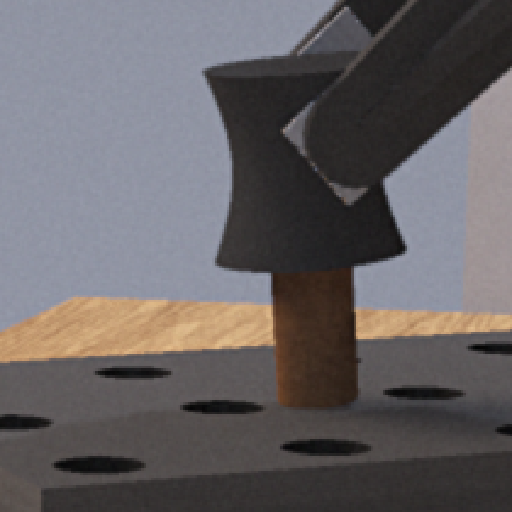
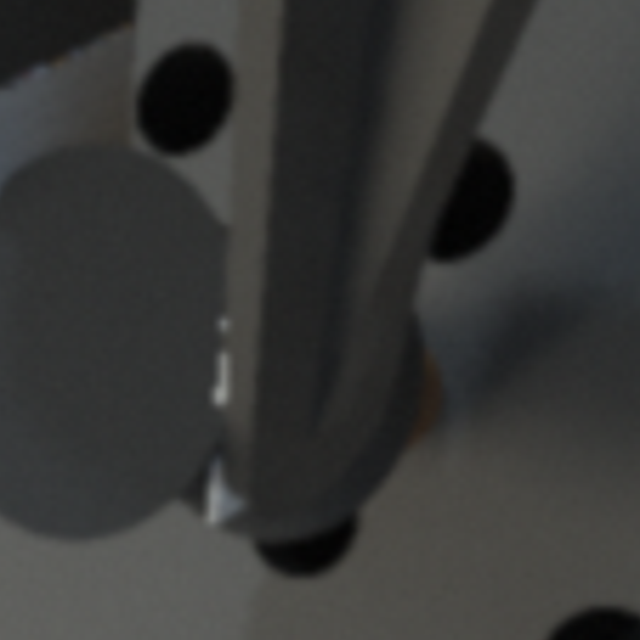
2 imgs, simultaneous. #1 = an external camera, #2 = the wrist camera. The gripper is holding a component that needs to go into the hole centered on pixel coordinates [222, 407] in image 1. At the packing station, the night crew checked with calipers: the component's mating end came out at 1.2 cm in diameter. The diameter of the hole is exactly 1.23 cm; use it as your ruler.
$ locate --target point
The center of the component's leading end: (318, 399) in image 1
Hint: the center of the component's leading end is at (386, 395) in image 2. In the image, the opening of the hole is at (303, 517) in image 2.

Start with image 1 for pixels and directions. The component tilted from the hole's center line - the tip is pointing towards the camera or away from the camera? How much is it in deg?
Away, 2 degrees
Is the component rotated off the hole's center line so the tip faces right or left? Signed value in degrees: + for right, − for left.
5
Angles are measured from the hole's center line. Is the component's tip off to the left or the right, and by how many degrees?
The right, 5°
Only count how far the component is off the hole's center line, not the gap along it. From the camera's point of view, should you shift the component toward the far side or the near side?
The near side
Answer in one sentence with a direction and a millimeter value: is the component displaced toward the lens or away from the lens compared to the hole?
It is displaced 3.6 mm away from the lens.
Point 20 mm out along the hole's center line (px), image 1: (225, 270)
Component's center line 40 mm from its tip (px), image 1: (303, 124)
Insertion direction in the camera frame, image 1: [0.00, 0.96, 0.28]
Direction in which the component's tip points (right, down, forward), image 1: [0.09, 0.95, 0.31]
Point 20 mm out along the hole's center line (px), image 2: (198, 495)
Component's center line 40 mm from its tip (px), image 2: (144, 355)
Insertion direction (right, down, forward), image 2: [0.55, 0.06, 0.84]
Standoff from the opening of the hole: 0.07 cm
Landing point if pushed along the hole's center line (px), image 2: (389, 396)
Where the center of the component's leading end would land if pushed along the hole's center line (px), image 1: (318, 404)
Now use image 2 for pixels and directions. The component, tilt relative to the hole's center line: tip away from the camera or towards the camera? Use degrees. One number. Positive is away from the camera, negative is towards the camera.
-1
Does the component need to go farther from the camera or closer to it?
Farther from the camera, by 5.0 mm.
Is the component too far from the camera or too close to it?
Too close to the camera, by 5.0 mm.
